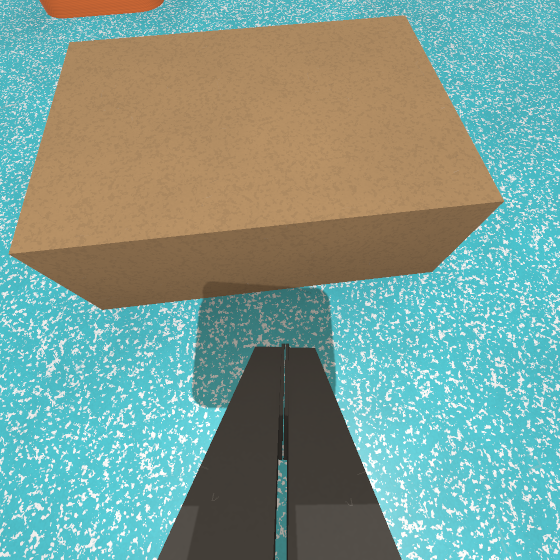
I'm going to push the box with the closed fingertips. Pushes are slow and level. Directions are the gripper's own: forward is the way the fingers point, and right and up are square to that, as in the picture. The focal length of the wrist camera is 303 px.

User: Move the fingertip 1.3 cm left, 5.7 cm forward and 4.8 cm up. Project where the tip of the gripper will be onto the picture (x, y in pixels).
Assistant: (256, 166)

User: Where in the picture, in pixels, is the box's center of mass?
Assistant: (256, 160)

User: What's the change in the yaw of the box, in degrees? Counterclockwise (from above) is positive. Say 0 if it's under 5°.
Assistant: 0

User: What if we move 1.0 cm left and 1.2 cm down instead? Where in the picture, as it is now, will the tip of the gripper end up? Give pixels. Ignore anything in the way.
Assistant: (251, 394)

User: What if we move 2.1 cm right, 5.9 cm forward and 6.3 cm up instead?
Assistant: (346, 124)
